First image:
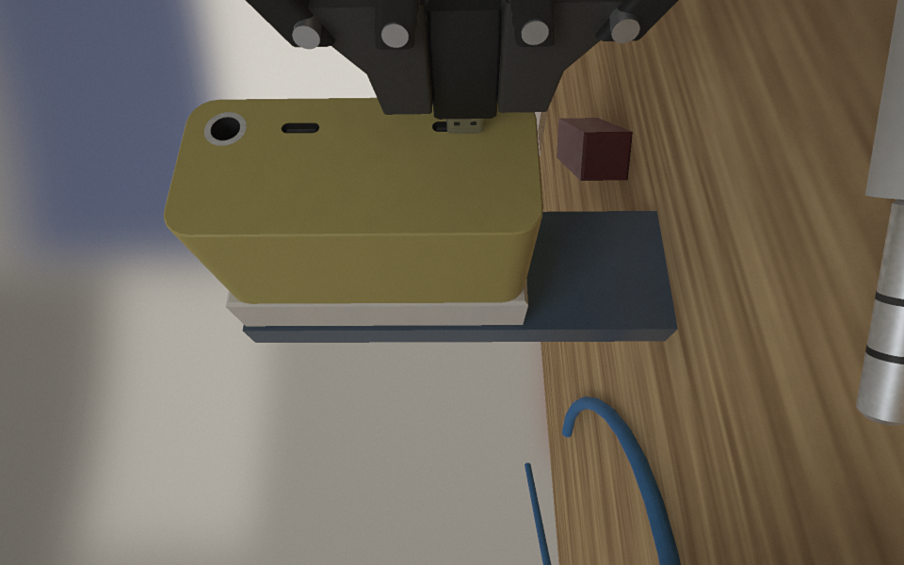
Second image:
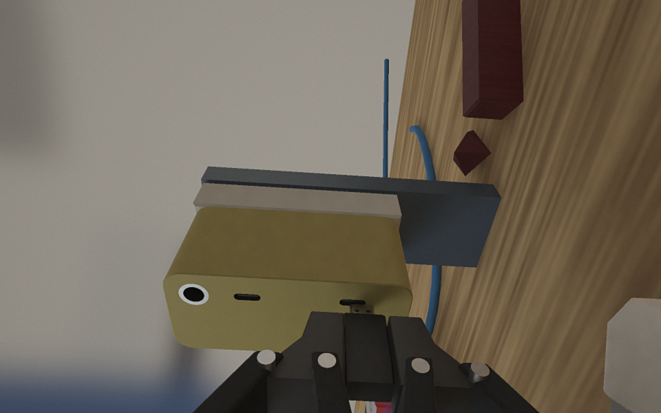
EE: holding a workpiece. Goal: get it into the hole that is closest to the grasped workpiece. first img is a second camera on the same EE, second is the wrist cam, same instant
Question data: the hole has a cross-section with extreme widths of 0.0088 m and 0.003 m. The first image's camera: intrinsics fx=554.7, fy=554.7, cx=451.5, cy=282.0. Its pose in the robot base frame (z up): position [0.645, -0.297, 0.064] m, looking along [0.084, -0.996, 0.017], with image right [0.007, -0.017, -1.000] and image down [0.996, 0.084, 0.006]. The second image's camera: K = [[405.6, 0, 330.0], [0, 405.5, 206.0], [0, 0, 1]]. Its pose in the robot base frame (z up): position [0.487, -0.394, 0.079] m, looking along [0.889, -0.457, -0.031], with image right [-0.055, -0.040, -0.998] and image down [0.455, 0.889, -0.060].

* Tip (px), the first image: (465, 130)
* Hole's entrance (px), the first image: (451, 126)
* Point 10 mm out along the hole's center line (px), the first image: (450, 95)
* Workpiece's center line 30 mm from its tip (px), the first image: (464, 8)
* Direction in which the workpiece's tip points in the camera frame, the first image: [0.03, 0.49, 0.87]
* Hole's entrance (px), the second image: (352, 302)
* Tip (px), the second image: (361, 306)
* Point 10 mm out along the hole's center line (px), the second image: (353, 327)
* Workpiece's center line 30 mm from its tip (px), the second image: (368, 385)
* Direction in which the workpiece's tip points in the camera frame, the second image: [0.01, -0.48, 0.88]
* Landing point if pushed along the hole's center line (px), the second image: (361, 306)
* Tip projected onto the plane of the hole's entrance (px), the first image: (465, 131)
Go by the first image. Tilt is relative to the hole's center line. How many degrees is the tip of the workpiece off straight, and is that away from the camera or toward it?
5°, toward the camera
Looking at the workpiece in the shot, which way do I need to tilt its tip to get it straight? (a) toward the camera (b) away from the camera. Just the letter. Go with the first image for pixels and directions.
b
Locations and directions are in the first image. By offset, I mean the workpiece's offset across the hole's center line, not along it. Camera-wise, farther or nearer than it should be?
Nearer
